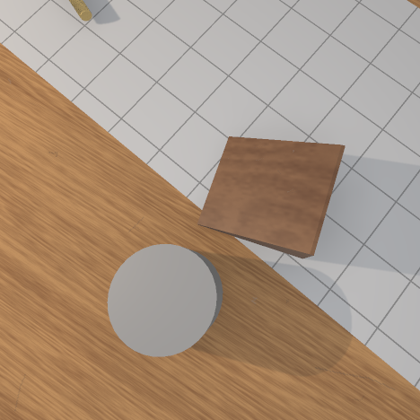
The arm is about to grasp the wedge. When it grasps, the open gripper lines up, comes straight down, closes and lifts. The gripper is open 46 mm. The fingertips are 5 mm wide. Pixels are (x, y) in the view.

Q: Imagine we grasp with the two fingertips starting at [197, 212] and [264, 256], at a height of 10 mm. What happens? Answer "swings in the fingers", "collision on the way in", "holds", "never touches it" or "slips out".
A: slips out
